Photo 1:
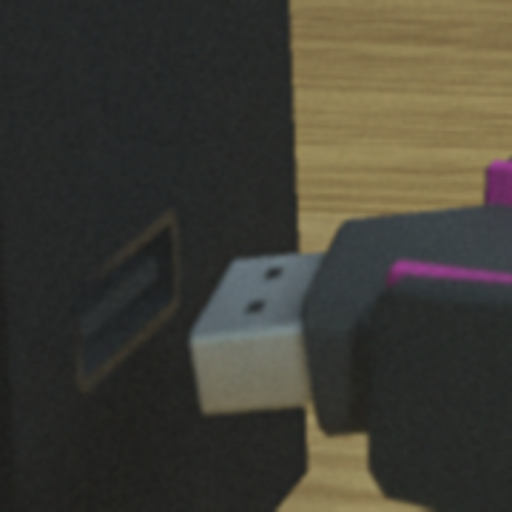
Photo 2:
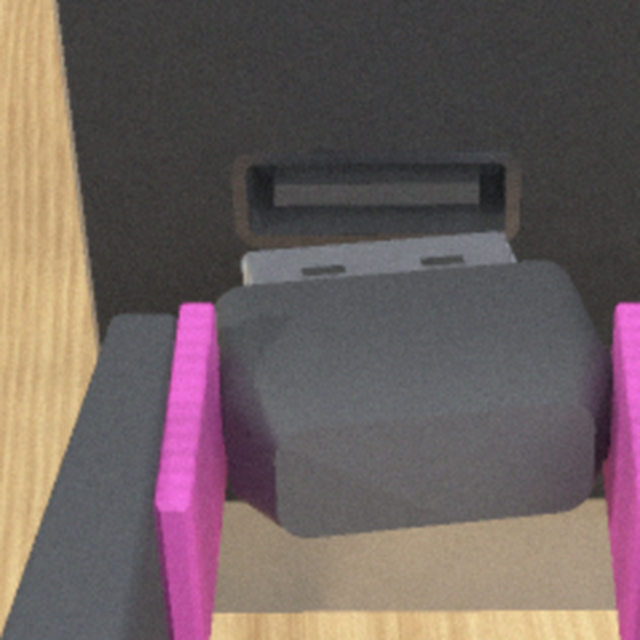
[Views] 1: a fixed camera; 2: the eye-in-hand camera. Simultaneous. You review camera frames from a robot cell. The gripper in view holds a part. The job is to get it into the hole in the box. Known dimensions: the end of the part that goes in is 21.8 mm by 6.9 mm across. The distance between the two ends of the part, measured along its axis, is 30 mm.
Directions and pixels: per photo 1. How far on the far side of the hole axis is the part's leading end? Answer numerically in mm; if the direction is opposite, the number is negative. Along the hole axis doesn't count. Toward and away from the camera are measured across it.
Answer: 0.9
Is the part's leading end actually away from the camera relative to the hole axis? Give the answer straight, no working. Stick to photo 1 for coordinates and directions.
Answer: yes
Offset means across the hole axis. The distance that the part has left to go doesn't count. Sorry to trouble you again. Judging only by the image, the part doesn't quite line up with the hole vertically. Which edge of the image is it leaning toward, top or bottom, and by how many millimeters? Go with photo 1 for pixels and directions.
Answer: Bottom, 2.4 mm
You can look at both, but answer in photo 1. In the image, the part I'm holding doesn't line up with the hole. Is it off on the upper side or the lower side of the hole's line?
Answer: lower
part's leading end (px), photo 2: (375,277)
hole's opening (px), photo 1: (128,298)
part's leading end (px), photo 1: (217,334)
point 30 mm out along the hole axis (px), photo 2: (370,419)
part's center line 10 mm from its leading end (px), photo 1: (333,323)
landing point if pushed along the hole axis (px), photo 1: (130,327)
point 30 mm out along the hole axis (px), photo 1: (471,323)
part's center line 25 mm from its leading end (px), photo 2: (425,436)
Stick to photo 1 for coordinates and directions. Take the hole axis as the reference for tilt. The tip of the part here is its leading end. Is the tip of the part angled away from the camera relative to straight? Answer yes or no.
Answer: no
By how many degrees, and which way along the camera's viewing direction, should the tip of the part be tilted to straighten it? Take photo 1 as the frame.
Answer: 7° away from the camera
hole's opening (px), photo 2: (376,199)
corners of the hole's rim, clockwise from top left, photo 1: (77,298), (171,221), (175,299), (82,382)
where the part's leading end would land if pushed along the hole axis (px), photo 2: (377,225)
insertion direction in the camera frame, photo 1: [-0.94, -0.01, 0.35]
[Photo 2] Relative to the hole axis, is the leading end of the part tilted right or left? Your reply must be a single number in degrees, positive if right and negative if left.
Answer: -9
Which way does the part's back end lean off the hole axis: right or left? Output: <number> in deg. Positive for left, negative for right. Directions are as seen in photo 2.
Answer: -9
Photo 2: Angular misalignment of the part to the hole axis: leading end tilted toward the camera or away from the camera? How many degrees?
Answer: away, 7°
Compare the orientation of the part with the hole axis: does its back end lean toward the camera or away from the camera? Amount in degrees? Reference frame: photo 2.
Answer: toward, 7°
